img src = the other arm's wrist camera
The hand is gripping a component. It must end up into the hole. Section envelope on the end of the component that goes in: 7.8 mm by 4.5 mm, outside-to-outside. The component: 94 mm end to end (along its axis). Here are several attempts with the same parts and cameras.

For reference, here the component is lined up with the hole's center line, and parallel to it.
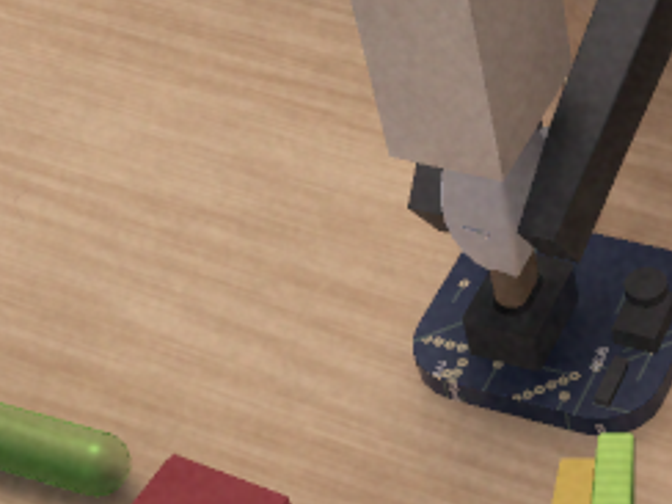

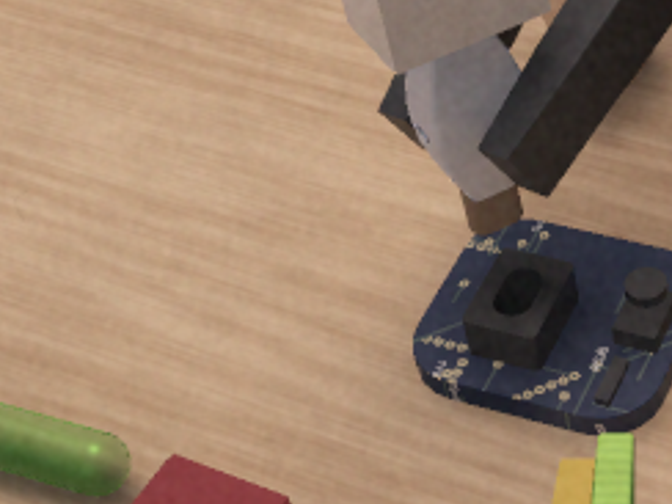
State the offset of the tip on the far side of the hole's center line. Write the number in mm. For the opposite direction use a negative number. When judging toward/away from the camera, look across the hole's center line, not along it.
6.3
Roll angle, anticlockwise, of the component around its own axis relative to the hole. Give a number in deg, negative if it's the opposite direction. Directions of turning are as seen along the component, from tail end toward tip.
-38
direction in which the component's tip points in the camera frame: [0.13, 0.81, 0.58]

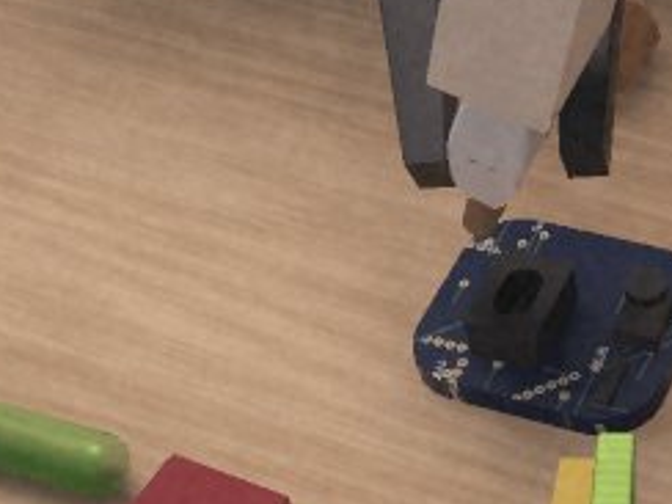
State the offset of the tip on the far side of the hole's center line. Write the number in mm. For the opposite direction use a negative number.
3.0
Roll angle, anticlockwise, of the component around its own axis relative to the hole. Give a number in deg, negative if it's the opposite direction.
2
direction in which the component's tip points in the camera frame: [-0.21, 0.64, 0.74]

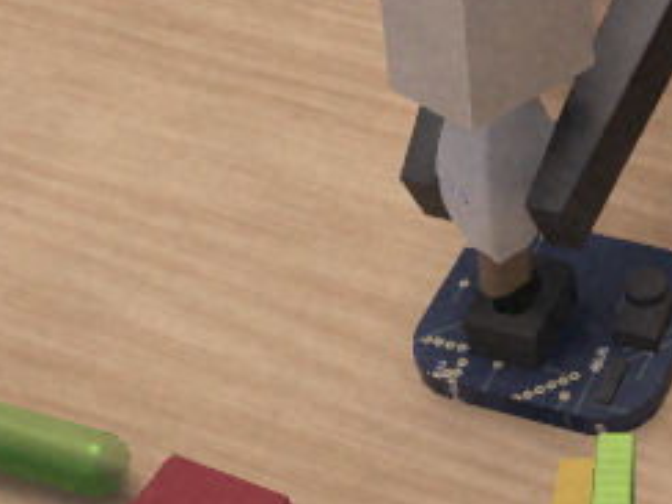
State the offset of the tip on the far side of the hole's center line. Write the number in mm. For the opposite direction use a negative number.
1.4
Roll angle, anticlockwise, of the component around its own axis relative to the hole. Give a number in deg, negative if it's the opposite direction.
-21
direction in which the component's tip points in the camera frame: [0.00, 0.84, 0.54]

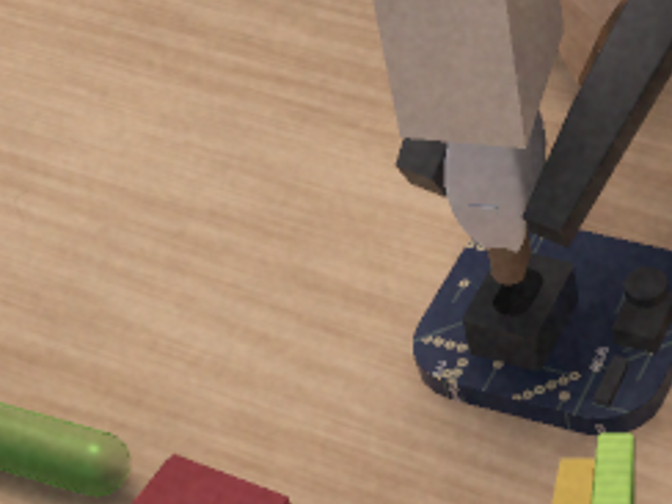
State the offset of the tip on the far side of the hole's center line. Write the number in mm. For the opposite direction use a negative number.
-0.2
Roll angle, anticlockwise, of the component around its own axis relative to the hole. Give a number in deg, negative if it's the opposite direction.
11
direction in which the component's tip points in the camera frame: [0.04, 0.72, 0.69]

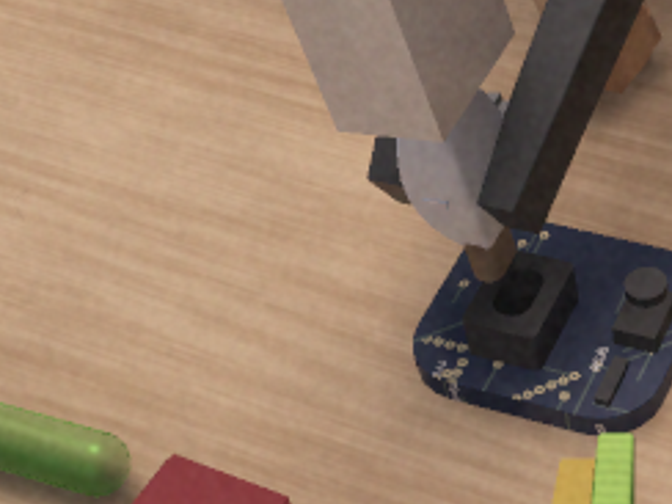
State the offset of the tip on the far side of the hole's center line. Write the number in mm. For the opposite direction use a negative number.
5.3
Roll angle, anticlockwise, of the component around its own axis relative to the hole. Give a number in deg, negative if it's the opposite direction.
0
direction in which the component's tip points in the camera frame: [0.21, 0.75, 0.63]

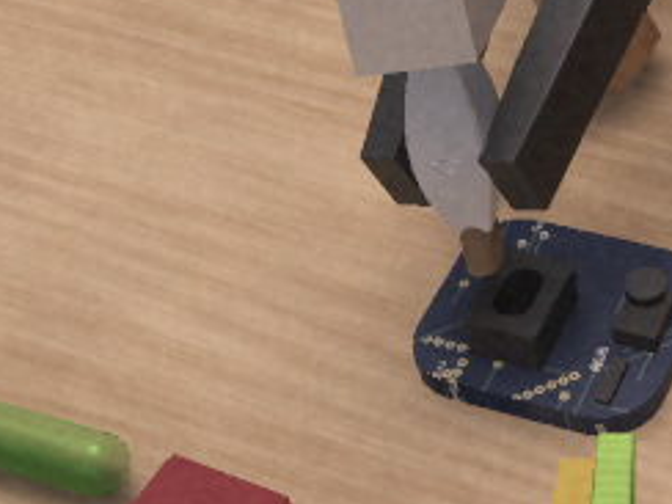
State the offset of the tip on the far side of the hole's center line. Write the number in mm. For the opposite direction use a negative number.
-0.1
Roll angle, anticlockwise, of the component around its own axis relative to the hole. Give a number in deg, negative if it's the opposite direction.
18
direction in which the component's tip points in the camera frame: [0.16, 0.90, 0.40]
